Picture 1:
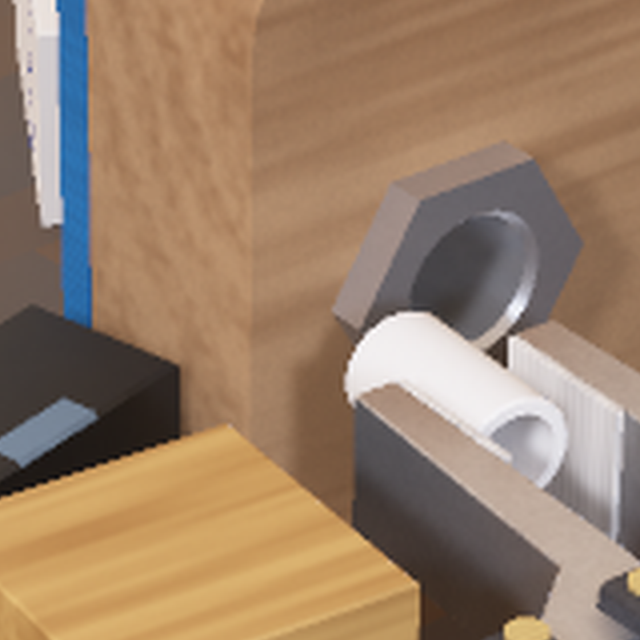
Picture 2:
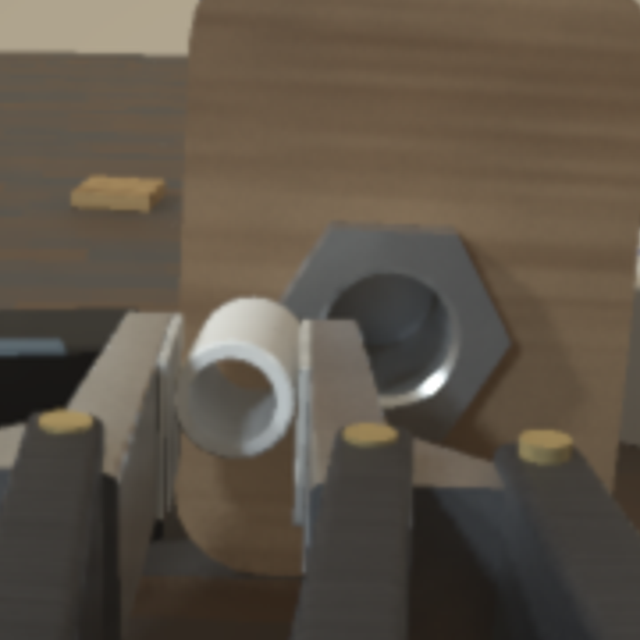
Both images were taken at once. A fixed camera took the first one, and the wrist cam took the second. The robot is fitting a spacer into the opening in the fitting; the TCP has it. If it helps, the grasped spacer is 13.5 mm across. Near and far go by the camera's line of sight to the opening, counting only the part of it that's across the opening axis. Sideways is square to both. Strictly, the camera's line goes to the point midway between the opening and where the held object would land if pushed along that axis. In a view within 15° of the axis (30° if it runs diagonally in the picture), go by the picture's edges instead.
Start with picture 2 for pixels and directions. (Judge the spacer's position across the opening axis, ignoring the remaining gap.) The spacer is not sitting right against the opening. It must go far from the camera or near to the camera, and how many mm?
Far from the camera, by 2 mm.
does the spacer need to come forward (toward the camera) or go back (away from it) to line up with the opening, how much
back, 2 mm
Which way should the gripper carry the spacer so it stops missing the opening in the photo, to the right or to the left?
It should carry it to the right.
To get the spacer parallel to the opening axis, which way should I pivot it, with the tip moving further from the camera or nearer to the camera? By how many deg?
Nearer, 3 deg
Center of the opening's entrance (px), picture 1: (473, 286)
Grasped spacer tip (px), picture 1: (398, 366)
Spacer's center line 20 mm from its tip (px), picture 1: (501, 444)
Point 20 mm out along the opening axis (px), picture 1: (588, 360)
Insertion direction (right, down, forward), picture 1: [-0.49, -0.46, 0.74]
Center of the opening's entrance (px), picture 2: (388, 337)
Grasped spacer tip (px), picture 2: (253, 351)
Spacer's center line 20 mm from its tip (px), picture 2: (235, 394)
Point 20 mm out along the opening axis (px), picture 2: (400, 383)
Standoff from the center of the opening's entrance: 9 mm
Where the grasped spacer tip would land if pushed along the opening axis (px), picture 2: (254, 333)
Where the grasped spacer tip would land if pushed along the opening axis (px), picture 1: (351, 335)
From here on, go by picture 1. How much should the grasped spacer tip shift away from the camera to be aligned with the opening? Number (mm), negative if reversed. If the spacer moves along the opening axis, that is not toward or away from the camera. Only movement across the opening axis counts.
12
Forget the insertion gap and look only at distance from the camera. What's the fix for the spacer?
Move it away from the camera.
